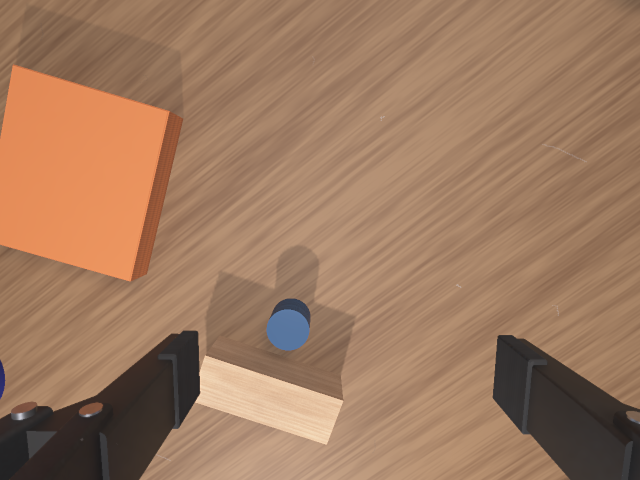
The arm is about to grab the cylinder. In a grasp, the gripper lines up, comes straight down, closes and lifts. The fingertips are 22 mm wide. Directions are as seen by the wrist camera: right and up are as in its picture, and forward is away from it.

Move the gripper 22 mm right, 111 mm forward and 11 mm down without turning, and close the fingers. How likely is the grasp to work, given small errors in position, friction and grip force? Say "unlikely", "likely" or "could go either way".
unlikely

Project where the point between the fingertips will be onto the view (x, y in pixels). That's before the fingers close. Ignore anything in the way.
[367, 323]

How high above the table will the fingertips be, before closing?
11 mm
